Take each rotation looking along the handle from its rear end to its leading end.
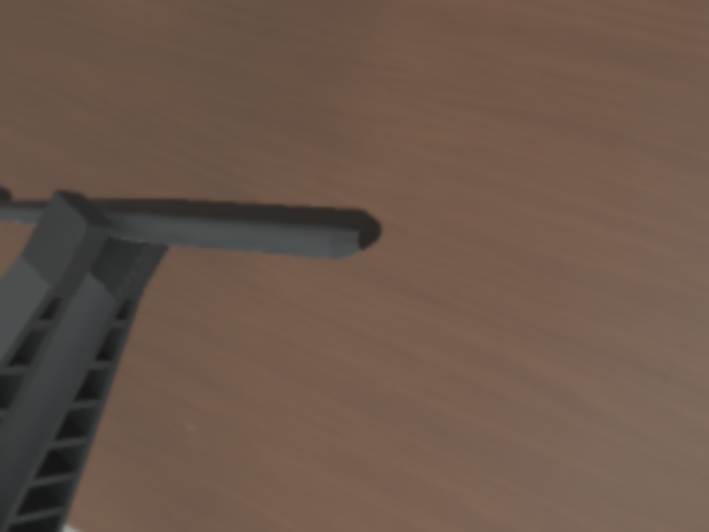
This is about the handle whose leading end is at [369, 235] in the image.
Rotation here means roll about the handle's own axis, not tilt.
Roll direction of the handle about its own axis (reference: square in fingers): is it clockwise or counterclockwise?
Clockwise
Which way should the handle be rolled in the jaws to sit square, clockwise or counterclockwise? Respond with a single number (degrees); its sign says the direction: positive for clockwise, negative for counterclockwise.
-26
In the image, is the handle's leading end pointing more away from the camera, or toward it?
Toward
